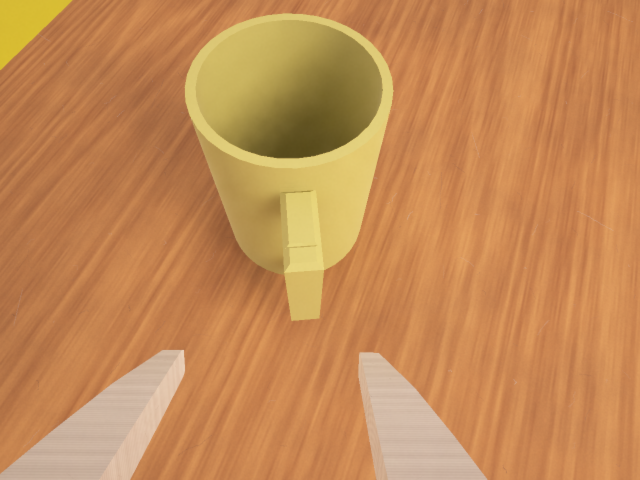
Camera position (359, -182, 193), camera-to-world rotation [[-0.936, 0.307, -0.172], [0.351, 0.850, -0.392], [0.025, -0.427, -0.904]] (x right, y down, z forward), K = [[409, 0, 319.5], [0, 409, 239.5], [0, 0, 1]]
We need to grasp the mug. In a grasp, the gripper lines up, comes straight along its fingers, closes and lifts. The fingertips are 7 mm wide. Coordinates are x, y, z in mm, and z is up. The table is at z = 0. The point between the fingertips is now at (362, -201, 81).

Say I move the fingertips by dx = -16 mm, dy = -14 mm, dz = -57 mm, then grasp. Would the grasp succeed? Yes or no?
No

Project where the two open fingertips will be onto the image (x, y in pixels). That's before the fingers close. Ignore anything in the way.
(252, 335) and (364, 337)

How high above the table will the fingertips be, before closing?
24 mm

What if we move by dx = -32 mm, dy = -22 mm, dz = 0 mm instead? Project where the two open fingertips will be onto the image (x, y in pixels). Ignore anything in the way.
(273, 250) and (427, 253)

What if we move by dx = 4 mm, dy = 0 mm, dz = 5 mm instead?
(162, 362) and (346, 364)

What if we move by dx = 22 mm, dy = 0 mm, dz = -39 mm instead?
(152, 401) and (288, 402)

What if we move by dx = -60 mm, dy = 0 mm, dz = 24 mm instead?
(411, 251) and (604, 255)
